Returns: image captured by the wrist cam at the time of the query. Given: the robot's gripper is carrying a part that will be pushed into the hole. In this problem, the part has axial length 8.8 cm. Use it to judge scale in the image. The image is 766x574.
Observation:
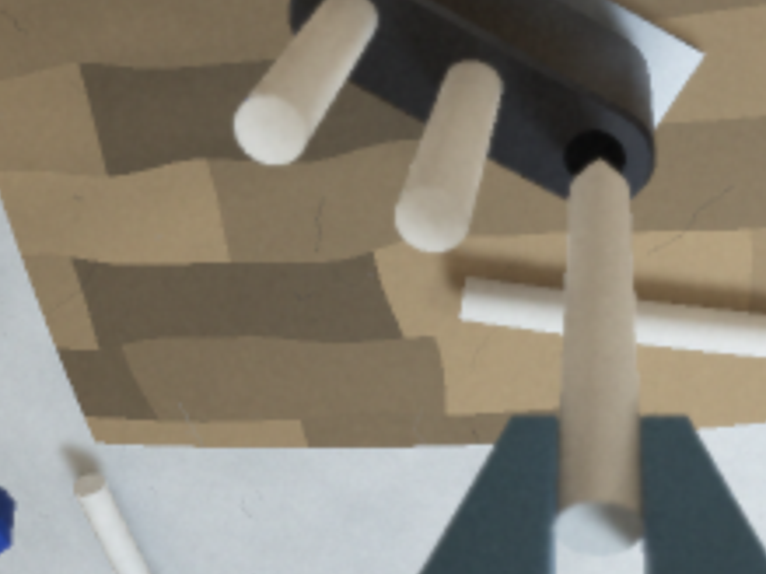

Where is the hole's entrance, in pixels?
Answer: [594, 158]
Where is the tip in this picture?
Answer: [599, 166]
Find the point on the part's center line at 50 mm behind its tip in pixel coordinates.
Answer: [599, 335]
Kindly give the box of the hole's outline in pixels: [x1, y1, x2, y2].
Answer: [563, 130, 625, 185]
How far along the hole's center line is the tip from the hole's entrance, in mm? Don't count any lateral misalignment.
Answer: 0 mm
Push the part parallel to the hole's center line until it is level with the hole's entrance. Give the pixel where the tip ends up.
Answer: [599, 165]
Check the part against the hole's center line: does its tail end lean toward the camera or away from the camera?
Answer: Away
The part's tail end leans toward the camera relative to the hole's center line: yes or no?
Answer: No
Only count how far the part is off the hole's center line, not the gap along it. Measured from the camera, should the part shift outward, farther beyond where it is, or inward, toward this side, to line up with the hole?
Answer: Inward
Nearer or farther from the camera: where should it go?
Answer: nearer
